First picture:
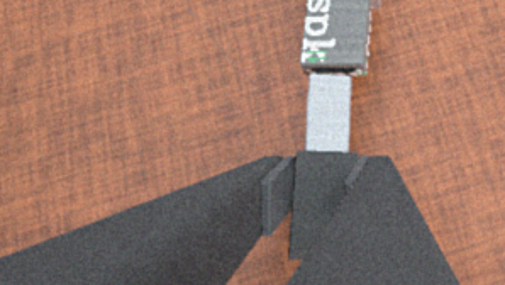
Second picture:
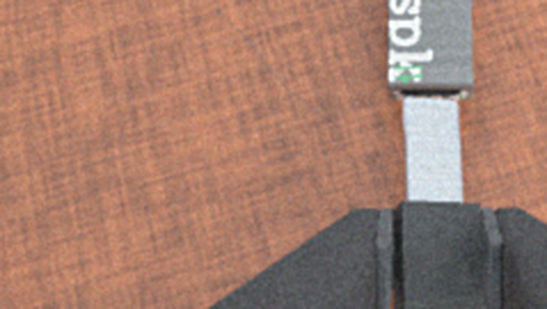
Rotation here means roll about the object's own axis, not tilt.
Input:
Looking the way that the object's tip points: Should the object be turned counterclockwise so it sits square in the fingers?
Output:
Yes

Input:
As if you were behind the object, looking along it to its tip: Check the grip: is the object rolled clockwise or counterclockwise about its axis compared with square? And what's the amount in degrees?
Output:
Clockwise, 15 degrees

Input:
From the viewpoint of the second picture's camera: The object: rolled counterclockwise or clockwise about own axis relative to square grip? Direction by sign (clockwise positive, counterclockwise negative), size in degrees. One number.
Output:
15

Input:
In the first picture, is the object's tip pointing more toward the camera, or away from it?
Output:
Away

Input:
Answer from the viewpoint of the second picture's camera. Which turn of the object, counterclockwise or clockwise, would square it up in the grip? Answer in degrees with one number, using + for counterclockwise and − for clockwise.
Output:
15

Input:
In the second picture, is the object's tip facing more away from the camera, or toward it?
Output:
Away
